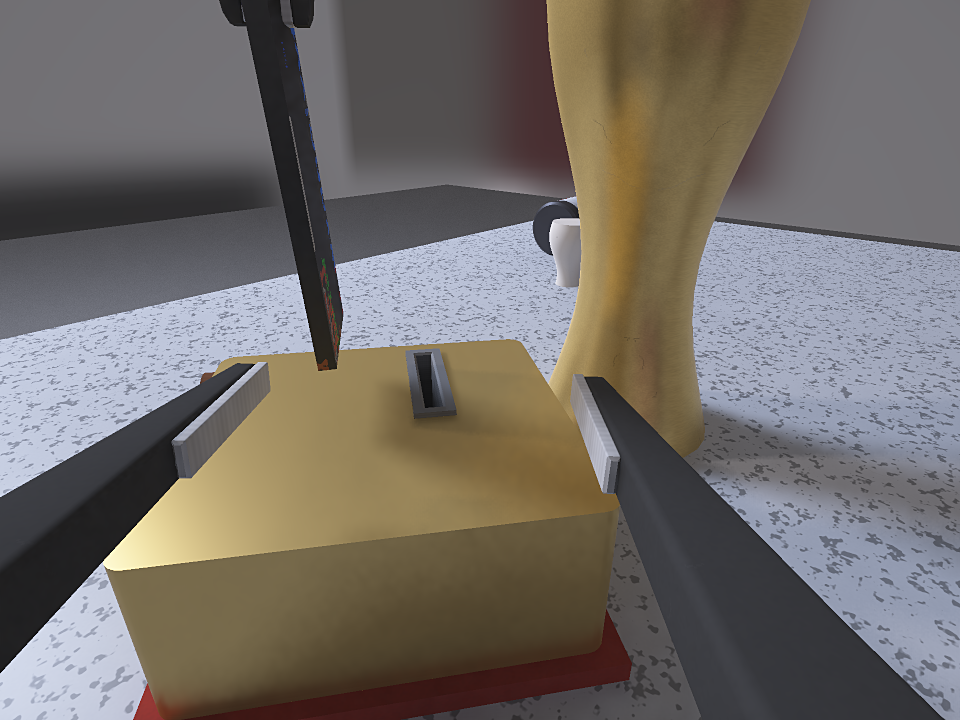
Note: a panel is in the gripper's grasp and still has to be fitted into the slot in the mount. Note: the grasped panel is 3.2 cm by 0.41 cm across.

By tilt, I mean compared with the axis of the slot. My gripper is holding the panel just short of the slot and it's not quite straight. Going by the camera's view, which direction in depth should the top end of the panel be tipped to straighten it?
Away from the camera

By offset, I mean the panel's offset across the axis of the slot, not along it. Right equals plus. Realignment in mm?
24 mm

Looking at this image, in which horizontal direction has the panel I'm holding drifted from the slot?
To the left.

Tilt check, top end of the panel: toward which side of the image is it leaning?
Left

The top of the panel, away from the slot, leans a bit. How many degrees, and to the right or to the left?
3° to the left

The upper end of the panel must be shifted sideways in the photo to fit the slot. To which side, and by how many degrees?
Right, 3°
